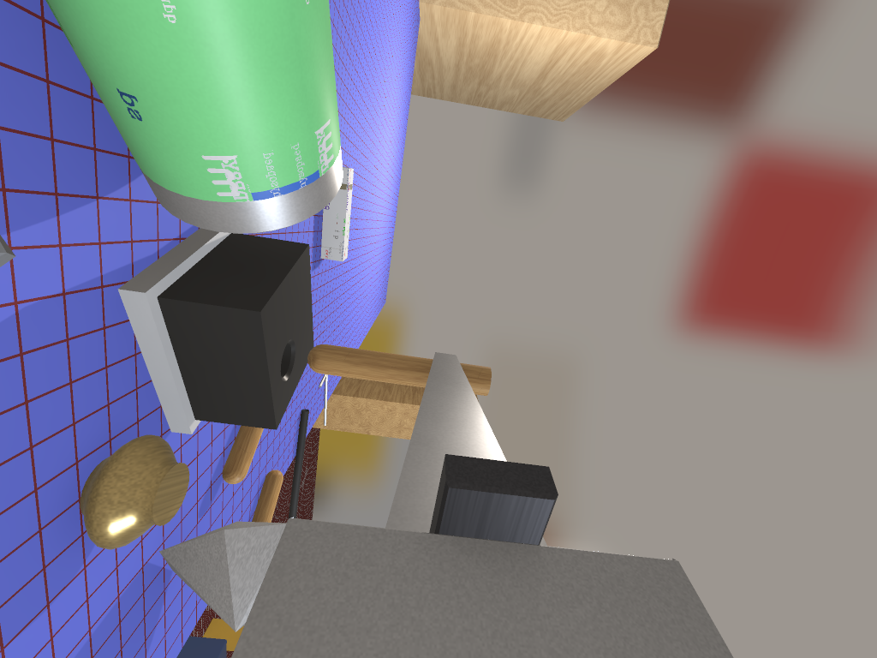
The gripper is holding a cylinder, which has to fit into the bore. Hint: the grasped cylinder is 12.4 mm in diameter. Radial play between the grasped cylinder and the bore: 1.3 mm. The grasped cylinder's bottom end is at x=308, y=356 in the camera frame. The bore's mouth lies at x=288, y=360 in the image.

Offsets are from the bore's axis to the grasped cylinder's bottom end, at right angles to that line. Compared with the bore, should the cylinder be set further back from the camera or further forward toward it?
Further back

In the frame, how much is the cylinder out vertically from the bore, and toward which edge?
3 mm, toward the top edge

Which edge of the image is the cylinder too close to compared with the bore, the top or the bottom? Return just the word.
top

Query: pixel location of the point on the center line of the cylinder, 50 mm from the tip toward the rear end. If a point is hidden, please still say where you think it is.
x=426, y=373

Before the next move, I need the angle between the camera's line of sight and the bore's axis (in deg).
74°

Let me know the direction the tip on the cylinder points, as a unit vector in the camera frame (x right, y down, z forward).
[-0.99, -0.14, -0.07]

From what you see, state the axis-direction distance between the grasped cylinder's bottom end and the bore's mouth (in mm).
9 mm

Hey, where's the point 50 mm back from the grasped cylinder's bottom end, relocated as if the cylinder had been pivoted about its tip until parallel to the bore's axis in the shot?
x=426, y=372
